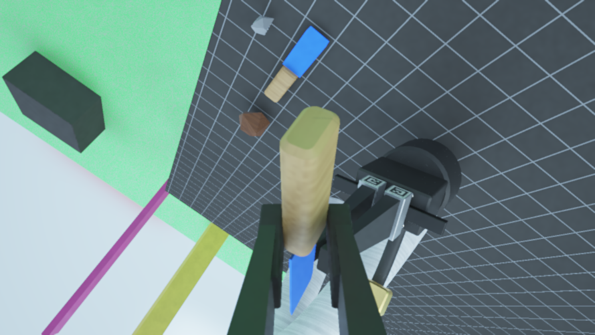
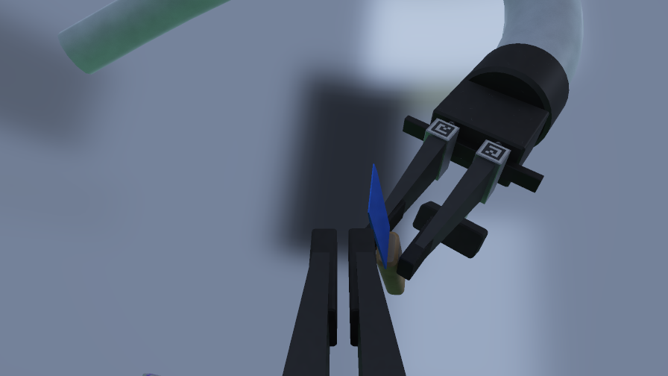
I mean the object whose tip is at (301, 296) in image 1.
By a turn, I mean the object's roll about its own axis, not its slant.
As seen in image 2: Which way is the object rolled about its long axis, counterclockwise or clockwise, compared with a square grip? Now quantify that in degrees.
27.9 degrees counterclockwise

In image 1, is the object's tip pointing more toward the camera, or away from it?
away

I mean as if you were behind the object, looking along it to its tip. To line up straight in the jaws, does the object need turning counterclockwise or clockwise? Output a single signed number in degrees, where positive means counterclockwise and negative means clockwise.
27.9

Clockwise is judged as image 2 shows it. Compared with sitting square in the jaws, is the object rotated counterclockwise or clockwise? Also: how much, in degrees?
27.9 degrees counterclockwise

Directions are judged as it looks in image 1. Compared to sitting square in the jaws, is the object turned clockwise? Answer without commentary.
yes
